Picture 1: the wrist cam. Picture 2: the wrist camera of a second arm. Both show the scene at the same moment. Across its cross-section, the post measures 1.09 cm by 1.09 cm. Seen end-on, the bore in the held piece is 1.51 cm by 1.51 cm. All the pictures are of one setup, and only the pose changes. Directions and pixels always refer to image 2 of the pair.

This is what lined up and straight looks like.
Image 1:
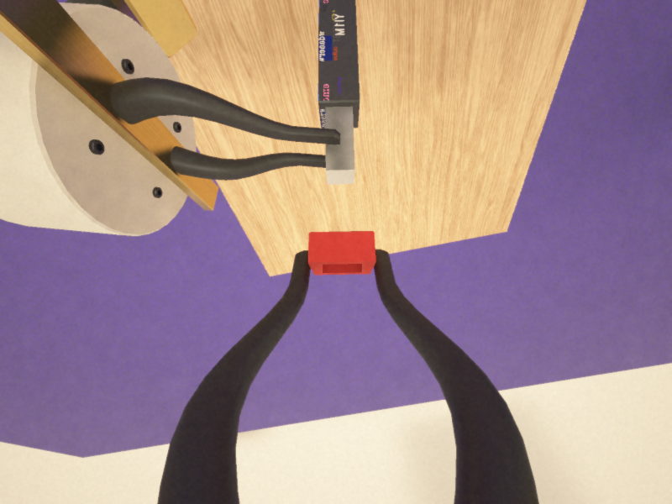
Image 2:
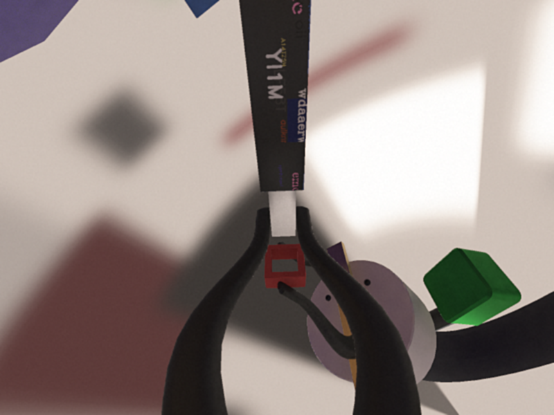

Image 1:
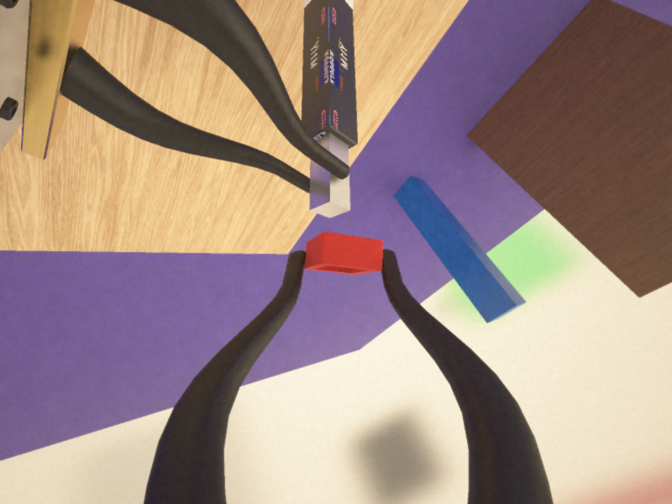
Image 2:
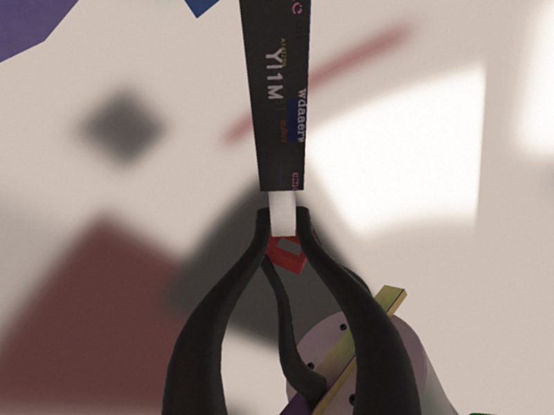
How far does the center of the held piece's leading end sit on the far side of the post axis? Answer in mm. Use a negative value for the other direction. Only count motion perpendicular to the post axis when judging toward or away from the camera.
2.9
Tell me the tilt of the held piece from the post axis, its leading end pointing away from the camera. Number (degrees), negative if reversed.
-0.5
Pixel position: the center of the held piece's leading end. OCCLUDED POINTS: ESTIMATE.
[290, 239]
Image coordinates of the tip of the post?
[283, 227]
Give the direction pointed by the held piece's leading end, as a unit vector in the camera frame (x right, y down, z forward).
[0.09, -0.74, -0.66]
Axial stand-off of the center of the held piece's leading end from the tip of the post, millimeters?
12.5 mm
